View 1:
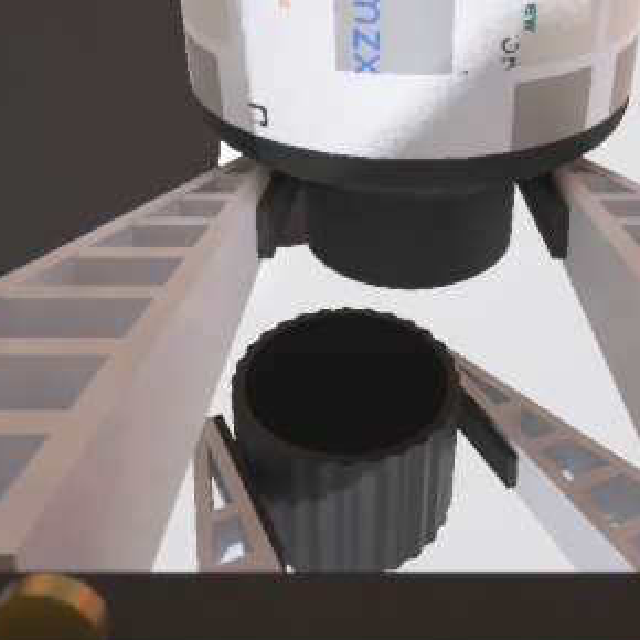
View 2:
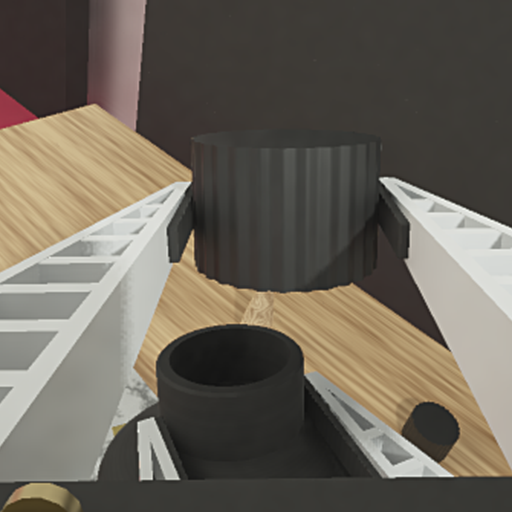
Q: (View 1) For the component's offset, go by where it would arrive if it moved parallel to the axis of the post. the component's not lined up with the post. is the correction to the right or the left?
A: to the right

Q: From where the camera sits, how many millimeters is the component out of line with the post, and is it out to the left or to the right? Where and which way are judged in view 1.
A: 11.5 mm, to the left

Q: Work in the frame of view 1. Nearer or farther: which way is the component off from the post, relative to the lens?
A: Nearer
